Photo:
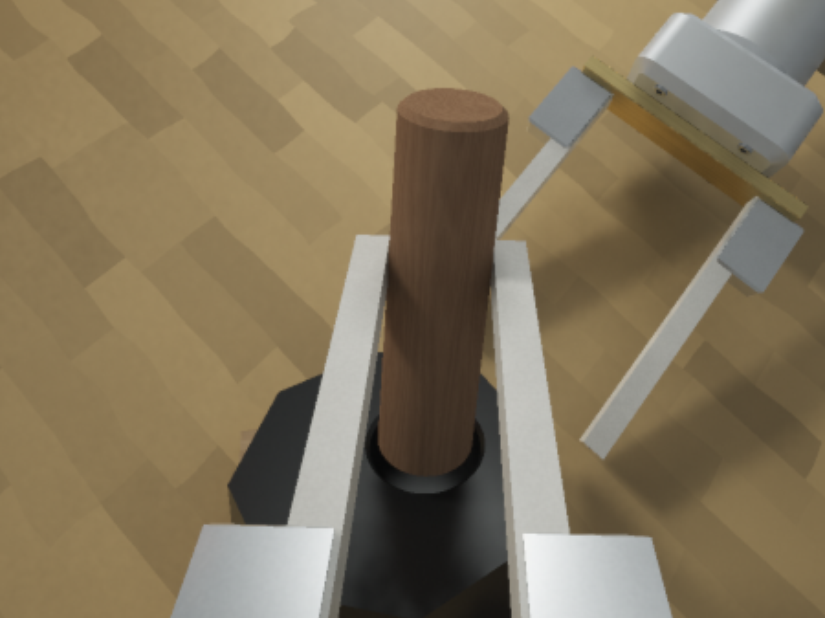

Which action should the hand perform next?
Tilt the gripped round peg's rear end 2.2° left and 2.8° towards the camera, pivoting on its tip. Move the gripped round peg 4.9 mm away from the camera. Then push it straight in.
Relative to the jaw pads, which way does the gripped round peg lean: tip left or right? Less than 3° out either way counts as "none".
none
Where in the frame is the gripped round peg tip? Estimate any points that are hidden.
x=424, y=442
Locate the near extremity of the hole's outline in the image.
x=423, y=490
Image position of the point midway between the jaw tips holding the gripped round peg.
x=440, y=256
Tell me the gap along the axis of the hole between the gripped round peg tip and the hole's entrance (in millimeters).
5.1 mm
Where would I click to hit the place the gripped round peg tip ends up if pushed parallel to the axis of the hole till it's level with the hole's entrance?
x=424, y=457
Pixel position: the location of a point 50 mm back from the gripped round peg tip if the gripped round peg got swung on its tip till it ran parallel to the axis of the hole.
x=430, y=279
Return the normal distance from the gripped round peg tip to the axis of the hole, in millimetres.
4.9 mm
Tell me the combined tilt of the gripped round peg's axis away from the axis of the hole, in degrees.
3.5°
